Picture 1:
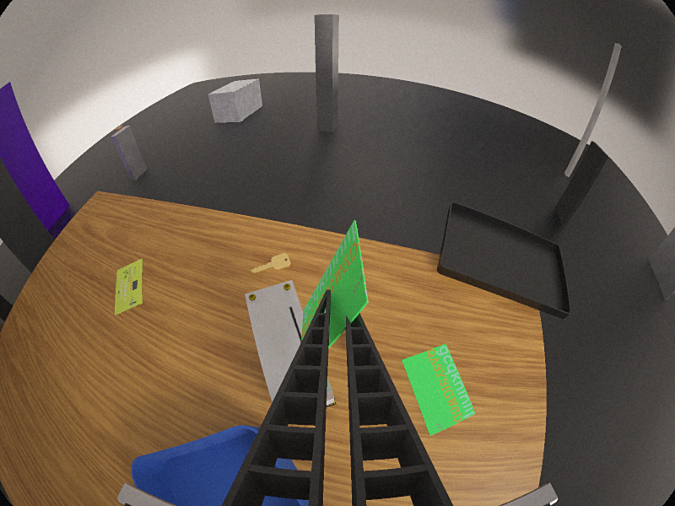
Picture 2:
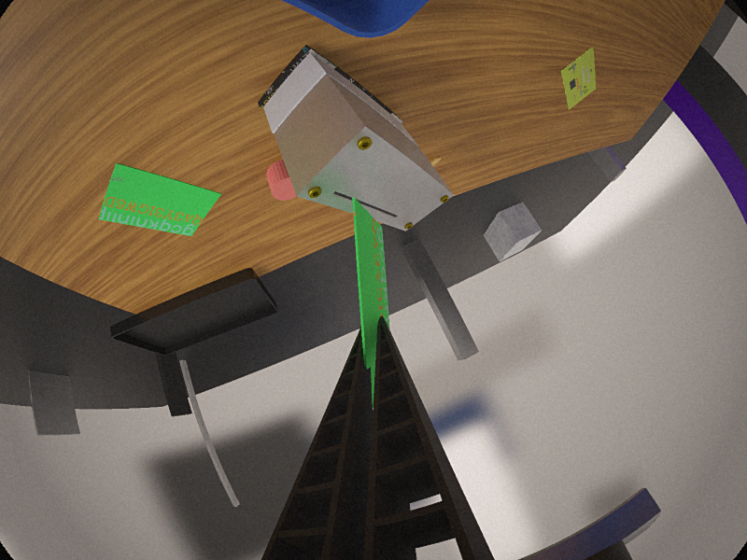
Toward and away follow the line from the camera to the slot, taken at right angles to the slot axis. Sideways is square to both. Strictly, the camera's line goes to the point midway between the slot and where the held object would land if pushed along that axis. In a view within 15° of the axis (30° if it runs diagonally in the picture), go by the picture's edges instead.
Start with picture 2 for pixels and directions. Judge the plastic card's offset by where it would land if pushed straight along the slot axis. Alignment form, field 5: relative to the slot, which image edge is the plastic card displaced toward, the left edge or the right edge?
Left edge

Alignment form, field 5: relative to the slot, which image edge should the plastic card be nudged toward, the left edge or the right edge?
Right edge

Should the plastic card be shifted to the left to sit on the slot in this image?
No

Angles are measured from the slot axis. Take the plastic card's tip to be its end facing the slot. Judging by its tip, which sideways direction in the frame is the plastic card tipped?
Right

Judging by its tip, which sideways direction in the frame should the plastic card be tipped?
Left

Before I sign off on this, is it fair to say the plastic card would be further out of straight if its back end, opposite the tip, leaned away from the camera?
Yes

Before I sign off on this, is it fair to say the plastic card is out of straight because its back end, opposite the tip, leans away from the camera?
Yes

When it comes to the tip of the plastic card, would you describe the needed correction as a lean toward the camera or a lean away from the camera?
Away

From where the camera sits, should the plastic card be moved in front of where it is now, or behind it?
behind

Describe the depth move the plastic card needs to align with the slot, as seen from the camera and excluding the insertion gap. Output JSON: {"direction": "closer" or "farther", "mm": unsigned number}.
{"direction": "farther", "mm": 4.8}
